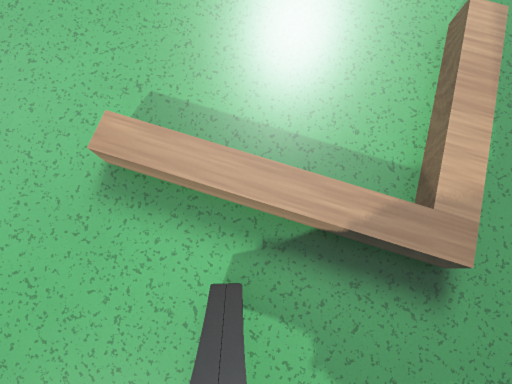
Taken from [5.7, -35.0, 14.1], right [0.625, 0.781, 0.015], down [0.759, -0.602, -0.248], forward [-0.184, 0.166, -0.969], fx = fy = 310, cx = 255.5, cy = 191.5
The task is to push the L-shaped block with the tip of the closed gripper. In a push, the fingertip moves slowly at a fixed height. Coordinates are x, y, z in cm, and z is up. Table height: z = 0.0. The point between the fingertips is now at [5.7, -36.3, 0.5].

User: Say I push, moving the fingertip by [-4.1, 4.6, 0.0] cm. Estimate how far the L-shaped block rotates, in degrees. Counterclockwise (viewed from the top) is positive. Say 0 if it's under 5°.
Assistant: -14
